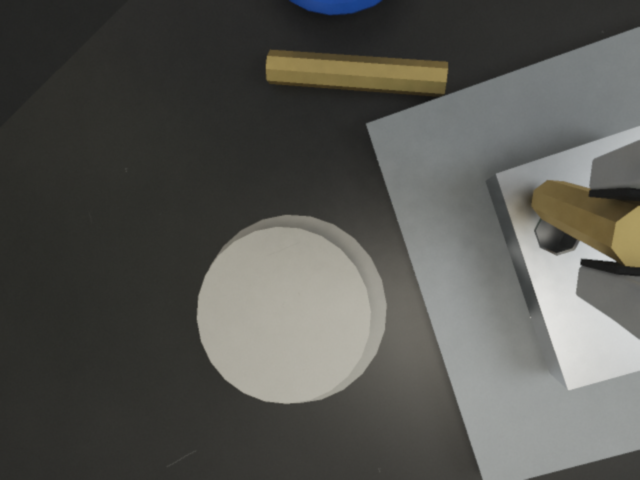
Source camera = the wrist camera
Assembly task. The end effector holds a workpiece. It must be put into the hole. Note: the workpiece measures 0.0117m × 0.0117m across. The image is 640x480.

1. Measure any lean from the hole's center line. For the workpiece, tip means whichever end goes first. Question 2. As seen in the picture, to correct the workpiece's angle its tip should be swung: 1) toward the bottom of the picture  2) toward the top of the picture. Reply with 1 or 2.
1
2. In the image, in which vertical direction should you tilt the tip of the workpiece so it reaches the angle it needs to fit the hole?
Down
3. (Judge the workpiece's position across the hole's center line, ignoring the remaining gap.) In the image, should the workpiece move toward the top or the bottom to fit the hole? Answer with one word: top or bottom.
bottom
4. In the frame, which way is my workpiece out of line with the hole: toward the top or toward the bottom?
top
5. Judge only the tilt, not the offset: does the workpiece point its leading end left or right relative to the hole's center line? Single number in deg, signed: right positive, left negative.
-1
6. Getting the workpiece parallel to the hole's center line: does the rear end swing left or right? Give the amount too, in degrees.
left, 1°
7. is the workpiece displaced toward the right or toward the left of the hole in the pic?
toward the left
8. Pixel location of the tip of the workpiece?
(552, 200)
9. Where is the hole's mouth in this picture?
(558, 232)
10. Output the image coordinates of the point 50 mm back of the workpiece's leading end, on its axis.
(613, 225)
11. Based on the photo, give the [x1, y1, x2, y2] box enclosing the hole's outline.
[537, 211, 580, 252]
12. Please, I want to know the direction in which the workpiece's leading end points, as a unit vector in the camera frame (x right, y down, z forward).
[0.12, -0.18, 0.98]
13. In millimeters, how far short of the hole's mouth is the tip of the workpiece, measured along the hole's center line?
Unclear when looking along the axis: probably 2 to 23 mm. A side view would settle it.
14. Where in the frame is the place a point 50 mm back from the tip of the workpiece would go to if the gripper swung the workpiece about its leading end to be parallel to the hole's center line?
(612, 185)
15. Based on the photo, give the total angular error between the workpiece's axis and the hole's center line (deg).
10°
